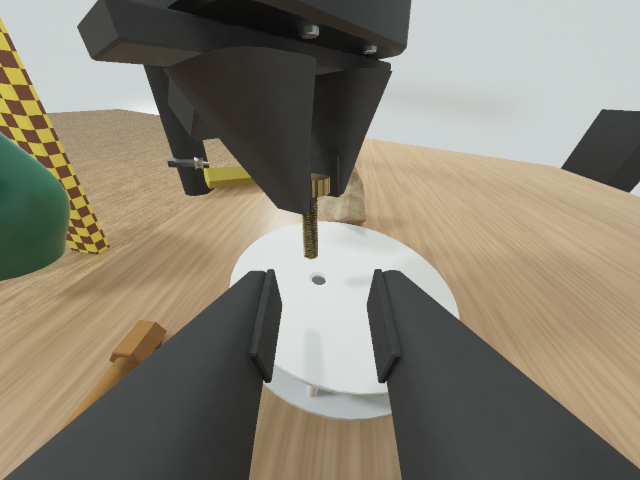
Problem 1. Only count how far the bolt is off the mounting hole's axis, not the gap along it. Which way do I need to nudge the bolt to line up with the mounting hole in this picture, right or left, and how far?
Right, 6.4 mm

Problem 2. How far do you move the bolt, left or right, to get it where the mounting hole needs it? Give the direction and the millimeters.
6.4 mm right

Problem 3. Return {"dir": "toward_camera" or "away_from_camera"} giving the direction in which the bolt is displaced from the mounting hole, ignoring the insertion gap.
{"dir": "toward_camera"}

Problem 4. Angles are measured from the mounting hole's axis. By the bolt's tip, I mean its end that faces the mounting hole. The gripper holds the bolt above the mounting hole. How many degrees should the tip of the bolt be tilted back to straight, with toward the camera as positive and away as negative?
-8°

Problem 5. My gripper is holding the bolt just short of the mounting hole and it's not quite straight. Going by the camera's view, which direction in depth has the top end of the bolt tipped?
Away from the camera

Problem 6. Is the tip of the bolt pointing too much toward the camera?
Yes

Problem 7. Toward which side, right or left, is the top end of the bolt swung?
left

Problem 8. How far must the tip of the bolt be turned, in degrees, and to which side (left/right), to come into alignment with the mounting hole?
8 degrees, left
